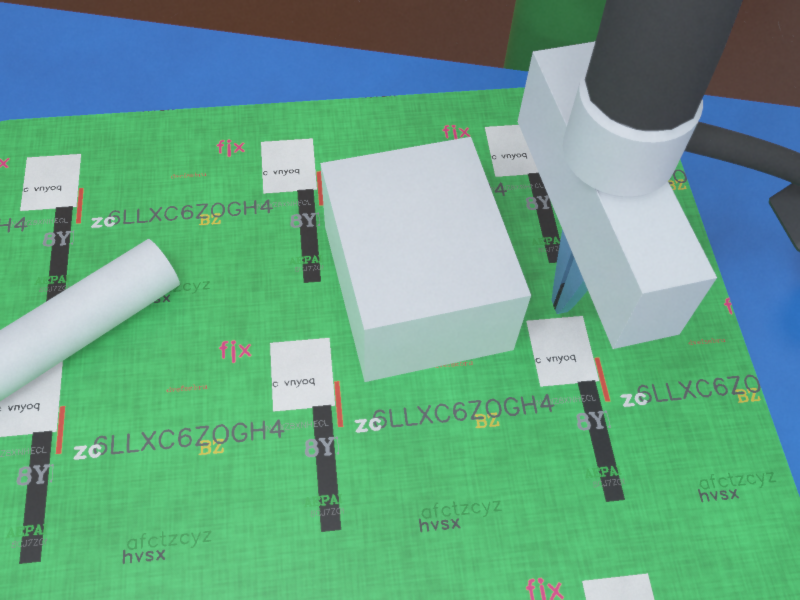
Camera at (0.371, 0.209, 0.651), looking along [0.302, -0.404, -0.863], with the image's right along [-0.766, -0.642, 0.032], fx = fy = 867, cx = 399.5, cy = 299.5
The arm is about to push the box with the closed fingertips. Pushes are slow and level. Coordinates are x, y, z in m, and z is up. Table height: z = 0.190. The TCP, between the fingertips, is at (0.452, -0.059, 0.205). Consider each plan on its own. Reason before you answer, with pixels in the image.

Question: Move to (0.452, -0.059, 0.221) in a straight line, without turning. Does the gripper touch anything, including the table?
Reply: Path of the gripper's tip: (559, 307) to (564, 293)
Height above the table: 0.015 m to 0.031 m
Nothing is in the way.
Answer: No

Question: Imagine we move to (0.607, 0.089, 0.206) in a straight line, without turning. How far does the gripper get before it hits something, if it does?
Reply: Path of the gripper's tip: (559, 307) to (196, 320)
Height above the table: 0.015 m to 0.016 m
After 0.028 m, a finger hits the box at (510, 243).
Answer: About 0.028 m

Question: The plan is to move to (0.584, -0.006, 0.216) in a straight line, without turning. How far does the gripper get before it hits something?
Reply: Path of the gripper's tip: (559, 307) to (335, 230)
Height above the table: 0.015 m to 0.026 m
After 0.033 m, a finger hits the box at (504, 226).
Answer: About 0.033 m
